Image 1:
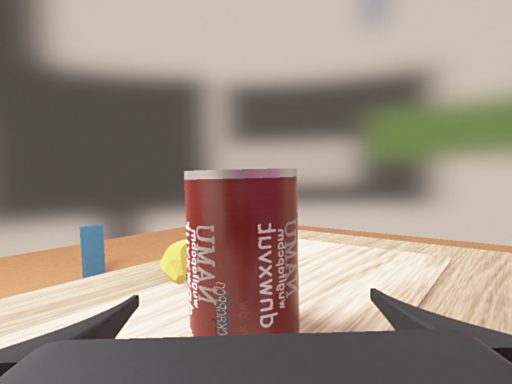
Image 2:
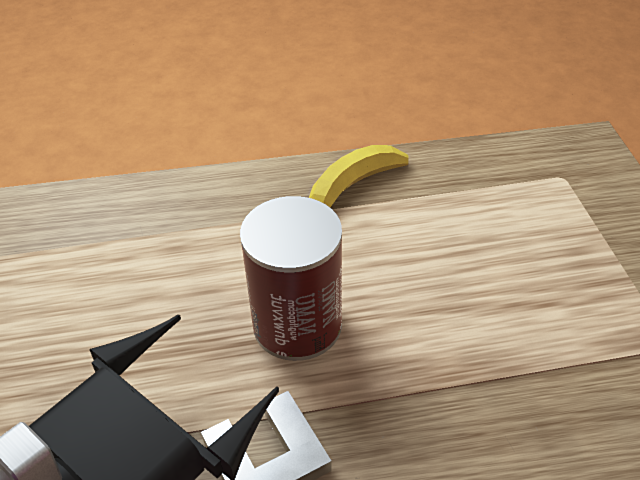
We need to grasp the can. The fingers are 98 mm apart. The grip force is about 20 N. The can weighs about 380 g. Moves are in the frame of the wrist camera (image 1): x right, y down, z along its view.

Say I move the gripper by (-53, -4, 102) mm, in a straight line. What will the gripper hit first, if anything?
The can

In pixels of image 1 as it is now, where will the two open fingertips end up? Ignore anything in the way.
(117, 248) and (250, 245)

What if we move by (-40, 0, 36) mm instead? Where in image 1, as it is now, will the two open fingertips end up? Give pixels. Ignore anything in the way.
(88, 277) and (271, 272)

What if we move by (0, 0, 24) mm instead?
(156, 283) and (352, 278)

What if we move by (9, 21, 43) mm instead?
(183, 311) and (360, 306)

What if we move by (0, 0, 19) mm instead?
(153, 287) and (356, 281)

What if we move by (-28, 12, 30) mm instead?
(104, 304) and (295, 299)

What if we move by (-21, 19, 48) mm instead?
(132, 304) and (303, 300)

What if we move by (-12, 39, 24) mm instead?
(131, 363) and (328, 357)
